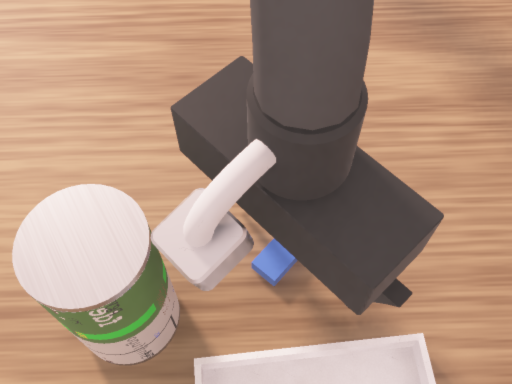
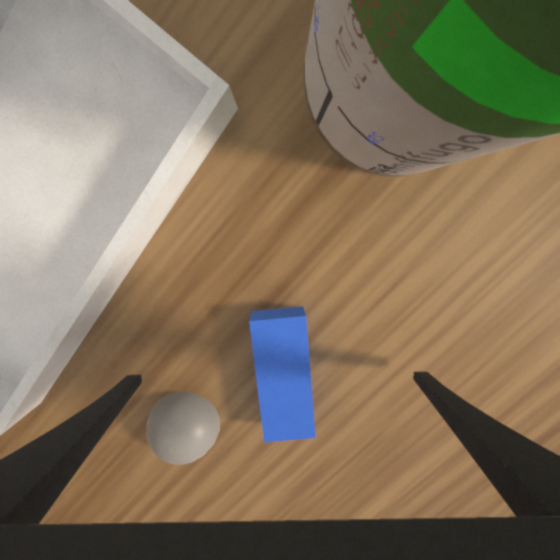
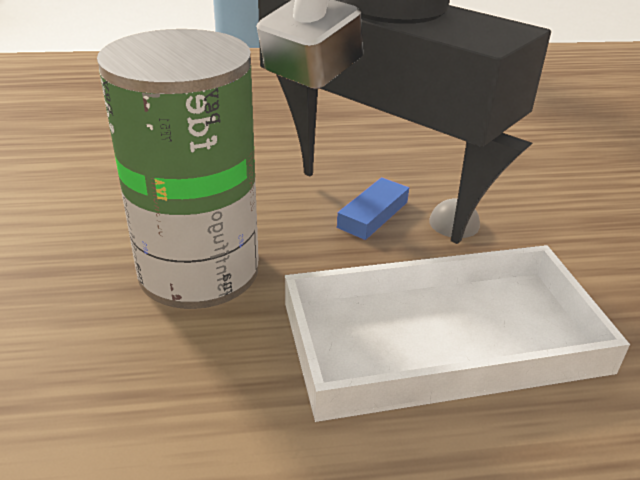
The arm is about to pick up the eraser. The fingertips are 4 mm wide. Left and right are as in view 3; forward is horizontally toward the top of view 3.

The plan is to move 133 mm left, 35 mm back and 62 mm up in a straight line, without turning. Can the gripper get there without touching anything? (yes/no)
no
